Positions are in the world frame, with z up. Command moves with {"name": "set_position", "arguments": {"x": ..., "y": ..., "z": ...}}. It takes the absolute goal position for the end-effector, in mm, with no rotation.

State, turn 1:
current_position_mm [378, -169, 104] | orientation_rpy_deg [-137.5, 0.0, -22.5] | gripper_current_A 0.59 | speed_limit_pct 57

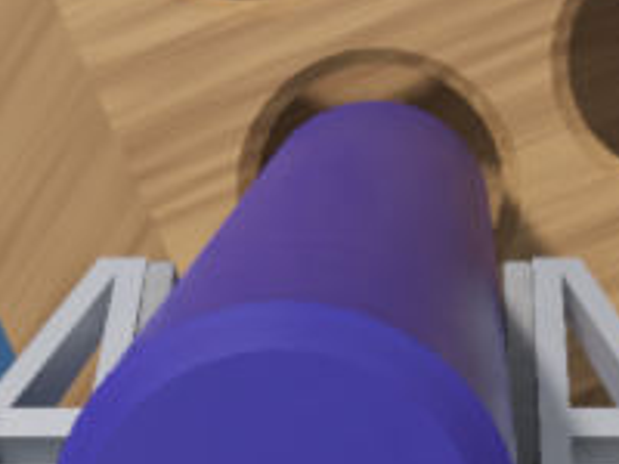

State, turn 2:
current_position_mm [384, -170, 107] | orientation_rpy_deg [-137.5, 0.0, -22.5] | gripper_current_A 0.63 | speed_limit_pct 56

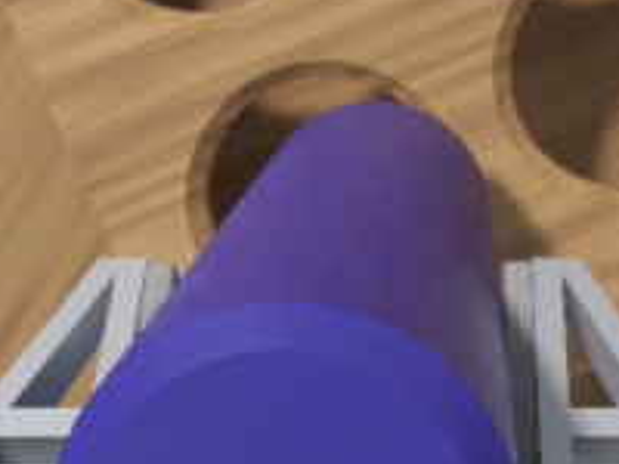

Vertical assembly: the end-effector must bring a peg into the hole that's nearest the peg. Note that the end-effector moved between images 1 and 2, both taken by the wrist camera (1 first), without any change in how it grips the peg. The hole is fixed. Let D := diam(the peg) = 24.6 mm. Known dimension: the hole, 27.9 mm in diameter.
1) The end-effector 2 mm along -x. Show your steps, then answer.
Now at [384, -170, 107]
Move by [-2, 0, 0]
x: 384 - 2 = 382
y: -170 + 0 = -170
z: 107 + 0 = 107
Final answer: {"name": "set_position", "arguments": {"x": 382, "y": -170, "z": 107}}
